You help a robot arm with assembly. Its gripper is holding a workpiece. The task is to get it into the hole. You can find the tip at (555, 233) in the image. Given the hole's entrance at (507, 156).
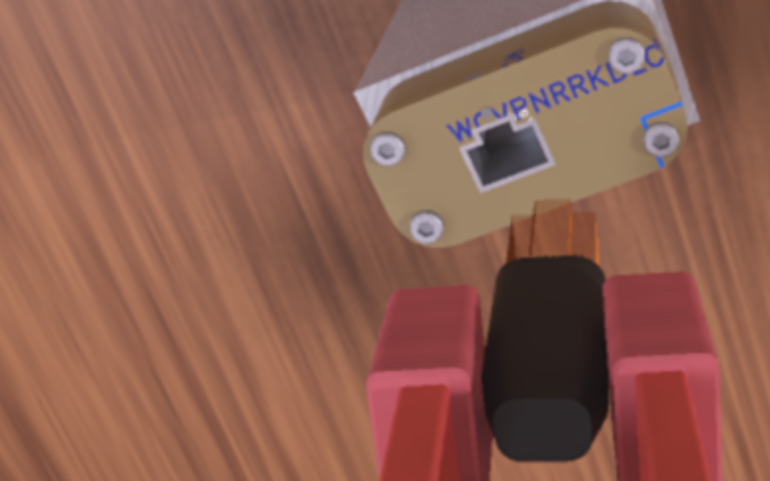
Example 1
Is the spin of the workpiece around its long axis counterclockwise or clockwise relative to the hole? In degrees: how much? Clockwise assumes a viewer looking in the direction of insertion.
Clockwise, 18 degrees
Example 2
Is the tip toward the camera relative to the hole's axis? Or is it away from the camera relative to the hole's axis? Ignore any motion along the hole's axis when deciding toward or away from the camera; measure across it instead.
Toward
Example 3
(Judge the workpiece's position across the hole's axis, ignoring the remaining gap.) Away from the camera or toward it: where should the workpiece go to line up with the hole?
Away from it
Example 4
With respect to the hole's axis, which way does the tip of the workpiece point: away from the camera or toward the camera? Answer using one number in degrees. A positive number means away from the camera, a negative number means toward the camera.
-4
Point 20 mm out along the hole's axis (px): (501, 205)
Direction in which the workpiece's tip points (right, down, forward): [0.08, -0.42, 0.90]
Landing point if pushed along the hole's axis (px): (556, 135)
